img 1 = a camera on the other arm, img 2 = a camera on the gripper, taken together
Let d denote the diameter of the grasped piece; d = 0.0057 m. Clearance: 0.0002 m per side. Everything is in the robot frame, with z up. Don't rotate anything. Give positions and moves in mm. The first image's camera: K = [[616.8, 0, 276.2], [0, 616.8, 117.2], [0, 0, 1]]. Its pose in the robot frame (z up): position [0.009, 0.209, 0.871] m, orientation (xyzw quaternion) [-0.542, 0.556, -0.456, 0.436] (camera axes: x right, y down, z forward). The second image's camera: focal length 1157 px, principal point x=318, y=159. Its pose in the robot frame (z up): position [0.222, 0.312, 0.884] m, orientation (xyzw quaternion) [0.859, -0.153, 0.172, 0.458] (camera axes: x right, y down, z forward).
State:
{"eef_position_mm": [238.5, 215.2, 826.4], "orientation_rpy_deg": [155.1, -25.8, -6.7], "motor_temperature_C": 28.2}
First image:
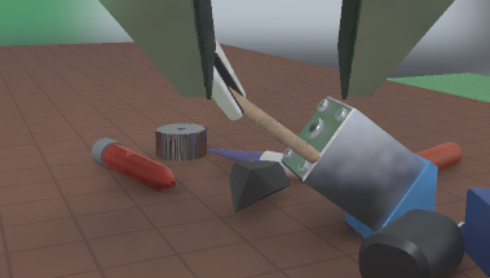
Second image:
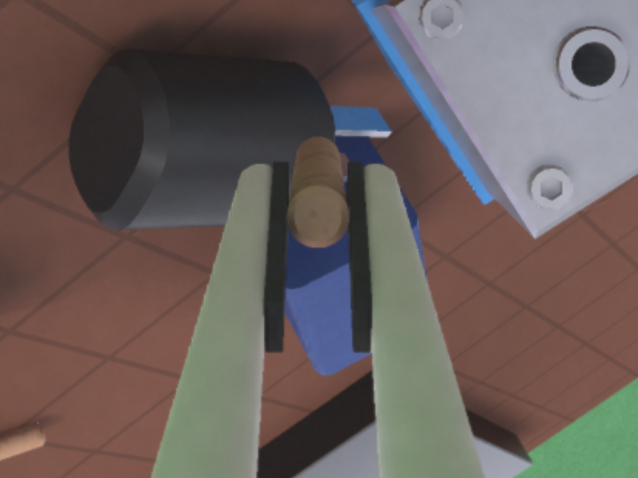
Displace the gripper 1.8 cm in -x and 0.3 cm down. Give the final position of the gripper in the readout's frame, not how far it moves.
[220.5, 215.2, 823.4]
